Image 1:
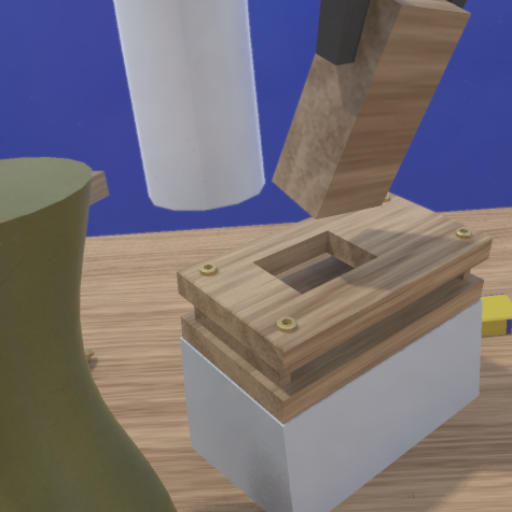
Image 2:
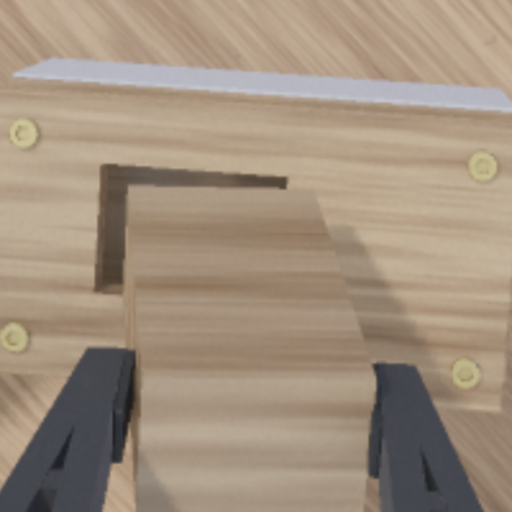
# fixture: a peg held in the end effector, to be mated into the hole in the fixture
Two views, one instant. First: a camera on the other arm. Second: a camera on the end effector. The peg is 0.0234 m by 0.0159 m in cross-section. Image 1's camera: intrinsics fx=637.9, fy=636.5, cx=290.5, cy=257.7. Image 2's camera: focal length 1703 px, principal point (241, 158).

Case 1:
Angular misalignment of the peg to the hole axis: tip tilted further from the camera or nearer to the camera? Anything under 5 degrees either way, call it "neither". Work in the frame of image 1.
neither
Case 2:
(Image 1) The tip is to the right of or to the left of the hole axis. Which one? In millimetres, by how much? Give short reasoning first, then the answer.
Tip at (328, 193), hole at (315, 259)
Gap along the axis ≈ 15.7 mm
Pushed straight in, it lands at (325, 250)
Its miss has a component of 9.0 px to the right
Scale that way ≈ 4.01 px/mm
Offset = 9.0 / 4.01 = 2.2 mm
Answer: 2.2 mm right
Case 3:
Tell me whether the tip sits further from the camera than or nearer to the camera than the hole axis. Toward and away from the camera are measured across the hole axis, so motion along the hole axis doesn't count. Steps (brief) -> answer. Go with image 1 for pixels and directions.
Tip at (328, 193), hole at (315, 259)
Gap along the axis ≈ 15.7 mm
Pushed straight in, it lands at (325, 250)
Its miss has a component of 10.1 px further from the camera
Scale that way ≈ 2.04 px/mm
Offset = 10.1 / 2.04 = 5.0 mm
Answer: further
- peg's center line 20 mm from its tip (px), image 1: (358, 118)
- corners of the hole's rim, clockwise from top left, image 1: (252, 262), (327, 230), (378, 257), (302, 294)
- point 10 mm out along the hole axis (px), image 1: (317, 223)
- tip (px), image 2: (218, 245)
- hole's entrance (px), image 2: (190, 235)
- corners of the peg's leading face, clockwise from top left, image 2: (127, 185), (314, 189), (304, 302), (123, 300)
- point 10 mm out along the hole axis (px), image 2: (182, 249)
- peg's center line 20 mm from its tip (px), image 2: (231, 319)
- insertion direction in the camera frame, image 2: [0.07, -0.13, 0.99]
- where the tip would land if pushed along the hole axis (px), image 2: (227, 224)
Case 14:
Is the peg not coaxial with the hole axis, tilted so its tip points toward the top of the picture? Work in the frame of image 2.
yes
